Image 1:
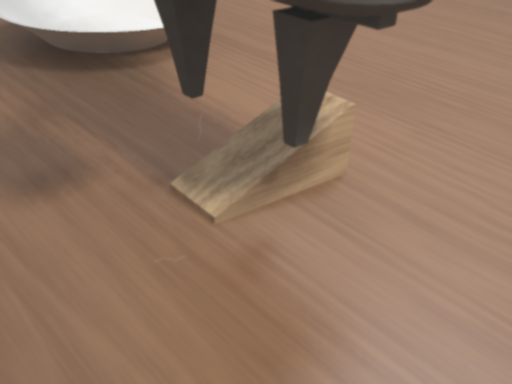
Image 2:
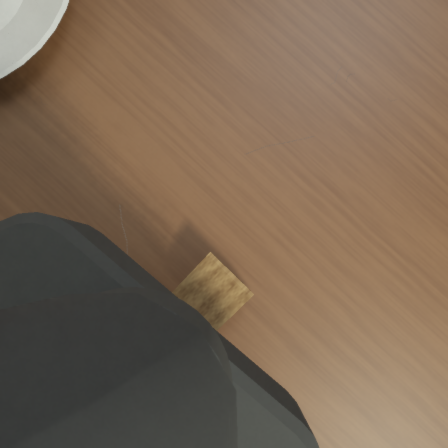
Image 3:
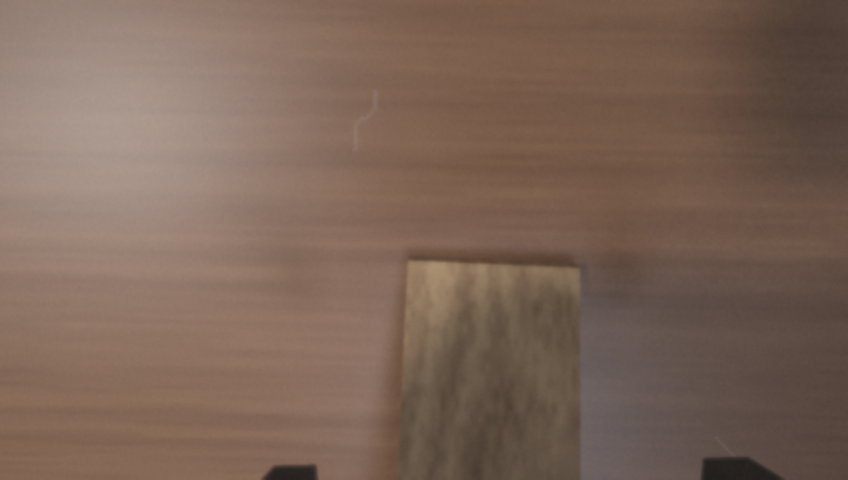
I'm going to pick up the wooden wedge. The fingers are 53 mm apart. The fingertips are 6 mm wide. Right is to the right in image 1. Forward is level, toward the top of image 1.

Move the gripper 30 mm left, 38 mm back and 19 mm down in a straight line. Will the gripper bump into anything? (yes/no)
no
